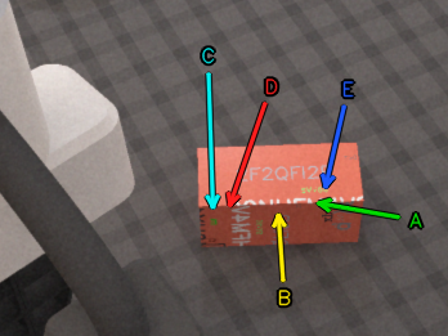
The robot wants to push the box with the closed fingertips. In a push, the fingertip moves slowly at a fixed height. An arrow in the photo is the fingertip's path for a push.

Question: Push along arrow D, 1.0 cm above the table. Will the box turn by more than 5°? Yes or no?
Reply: Yes
